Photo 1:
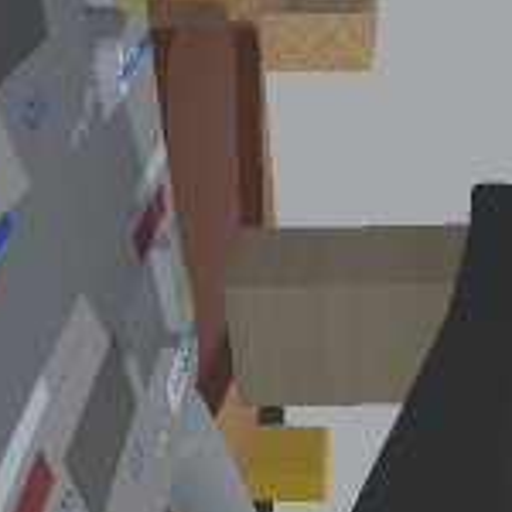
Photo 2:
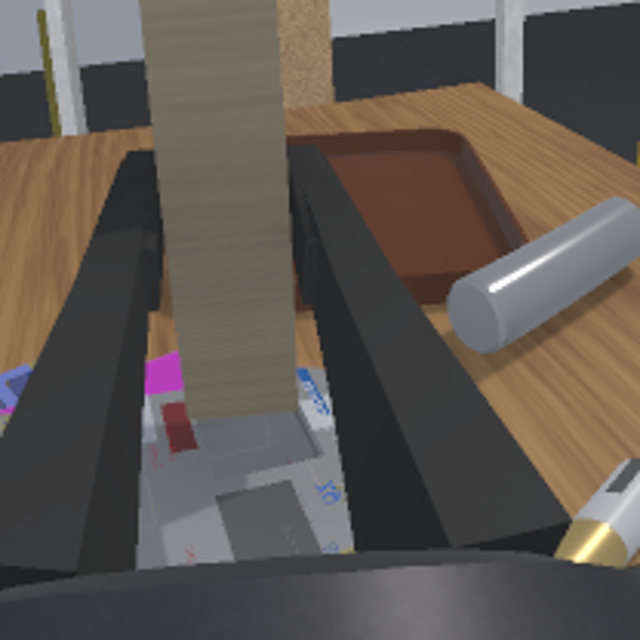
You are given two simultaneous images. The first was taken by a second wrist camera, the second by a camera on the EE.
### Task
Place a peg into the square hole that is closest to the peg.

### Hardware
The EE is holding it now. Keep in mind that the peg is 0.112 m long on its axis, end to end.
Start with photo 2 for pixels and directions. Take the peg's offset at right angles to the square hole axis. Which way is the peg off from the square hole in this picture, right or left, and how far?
Left, 3 mm
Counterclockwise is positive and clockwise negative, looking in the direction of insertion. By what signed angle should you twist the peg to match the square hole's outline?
+11°
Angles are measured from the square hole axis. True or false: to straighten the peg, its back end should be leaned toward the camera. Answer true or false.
true
